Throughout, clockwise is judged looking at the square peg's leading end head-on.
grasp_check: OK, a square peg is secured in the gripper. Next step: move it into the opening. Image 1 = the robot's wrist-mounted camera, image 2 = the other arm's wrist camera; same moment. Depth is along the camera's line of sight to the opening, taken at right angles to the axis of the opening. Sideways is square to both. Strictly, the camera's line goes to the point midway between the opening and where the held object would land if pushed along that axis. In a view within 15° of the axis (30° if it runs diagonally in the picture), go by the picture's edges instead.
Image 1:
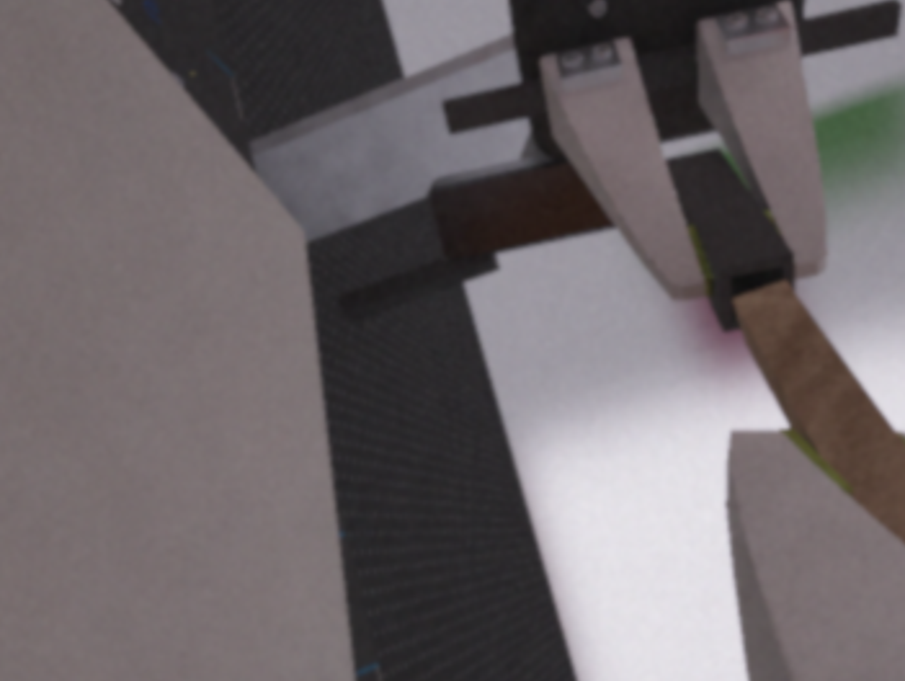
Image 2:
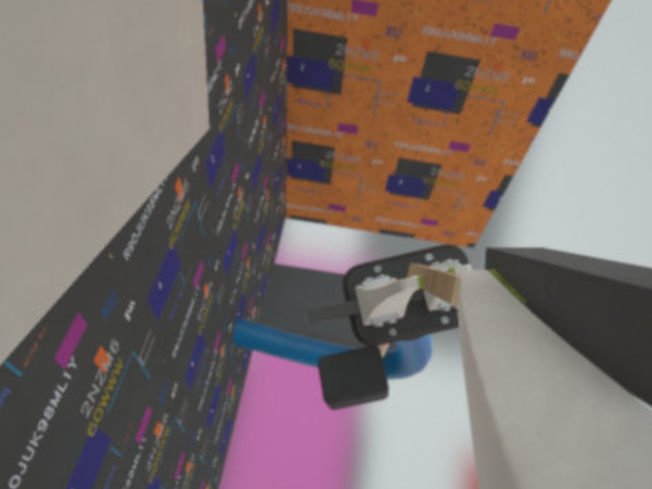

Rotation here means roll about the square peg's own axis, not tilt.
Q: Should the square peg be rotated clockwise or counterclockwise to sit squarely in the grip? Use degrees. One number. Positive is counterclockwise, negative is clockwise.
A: +23
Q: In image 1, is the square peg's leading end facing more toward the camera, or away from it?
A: Away
